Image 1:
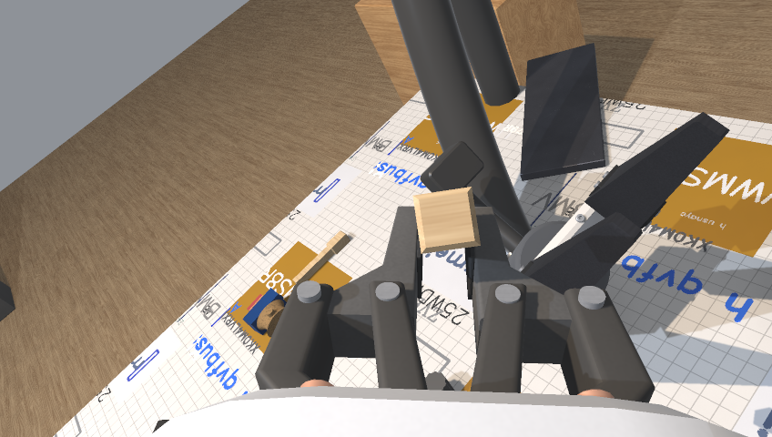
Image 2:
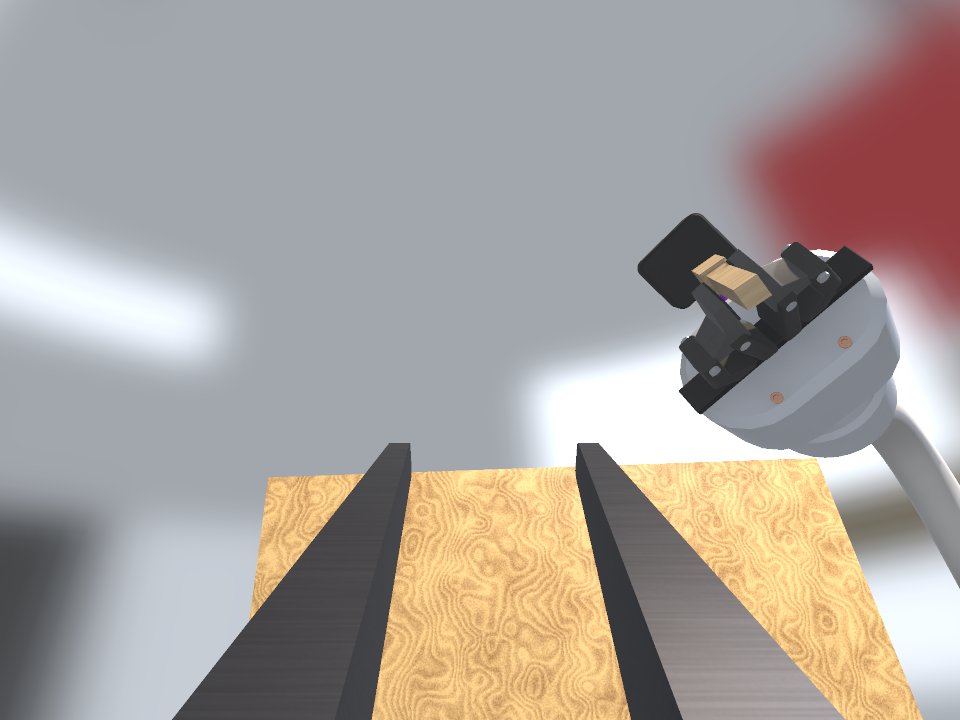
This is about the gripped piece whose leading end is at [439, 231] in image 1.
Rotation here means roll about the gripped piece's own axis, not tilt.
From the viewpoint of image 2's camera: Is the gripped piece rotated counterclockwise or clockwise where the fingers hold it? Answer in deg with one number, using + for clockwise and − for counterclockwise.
8.8
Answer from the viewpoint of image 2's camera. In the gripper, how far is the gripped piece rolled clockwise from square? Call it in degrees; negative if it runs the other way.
8.8
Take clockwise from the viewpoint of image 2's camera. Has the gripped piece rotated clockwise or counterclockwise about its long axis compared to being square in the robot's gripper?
clockwise
